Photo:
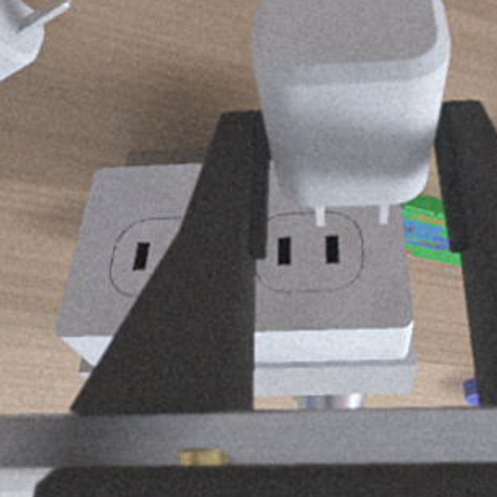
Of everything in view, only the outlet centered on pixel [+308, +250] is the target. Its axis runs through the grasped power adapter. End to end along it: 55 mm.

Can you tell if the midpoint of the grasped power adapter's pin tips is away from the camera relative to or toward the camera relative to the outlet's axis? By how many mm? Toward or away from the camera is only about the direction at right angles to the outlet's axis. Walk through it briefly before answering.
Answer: Tip at (351, 211), outlet at (308, 250)
Gap along the axis ≈ 35.0 mm
Pushed straight in, it lands at (353, 282)
Its miss has a component of 36.1 px toward the camera
Scale that way ≈ 3.56 px/mm
Offset = 36.1 / 3.56 = 10.1 mm
So: toward, 10.1 mm

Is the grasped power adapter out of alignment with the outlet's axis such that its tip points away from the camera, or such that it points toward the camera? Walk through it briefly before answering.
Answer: Tip at (351, 211)
50 mm back along its center line: (348, 43)
If it were straight, that would be at (346, 31)
The difference has a component of 12.4 px toward the camera
At about 4.91 px/mm, that's 12.4 / 4.91 = 2.5 mm
Its rear end leans asin(2.5 / 50) = 3° that way, so its tip points away from the camera
So: away

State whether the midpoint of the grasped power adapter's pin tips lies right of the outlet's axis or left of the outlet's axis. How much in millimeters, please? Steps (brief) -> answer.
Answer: Tip at (351, 211), outlet at (308, 250)
Gap along the axis ≈ 35.0 mm
Pushed straight in, it lands at (353, 282)
Its miss has a component of 41.9 px right
Scale that way ≈ 3.86 px/mm
Offset = 41.9 / 3.86 = 10.9 mm
So: right, 10.9 mm

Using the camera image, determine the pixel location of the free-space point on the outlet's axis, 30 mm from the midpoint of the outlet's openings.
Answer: (298, 188)
